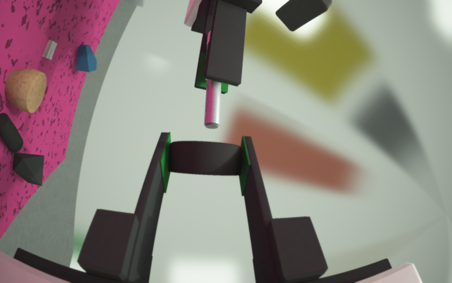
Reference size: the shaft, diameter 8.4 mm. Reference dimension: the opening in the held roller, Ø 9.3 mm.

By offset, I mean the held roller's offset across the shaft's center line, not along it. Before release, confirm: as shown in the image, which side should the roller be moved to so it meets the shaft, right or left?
Right
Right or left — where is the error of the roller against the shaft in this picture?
Left
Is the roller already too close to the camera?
No
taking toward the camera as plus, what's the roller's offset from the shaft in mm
-2.7 mm
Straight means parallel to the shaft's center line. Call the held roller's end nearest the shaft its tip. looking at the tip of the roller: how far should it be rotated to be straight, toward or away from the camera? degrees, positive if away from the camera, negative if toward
+9°
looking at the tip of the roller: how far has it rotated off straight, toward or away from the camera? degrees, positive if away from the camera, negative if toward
-9°
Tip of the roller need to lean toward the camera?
No
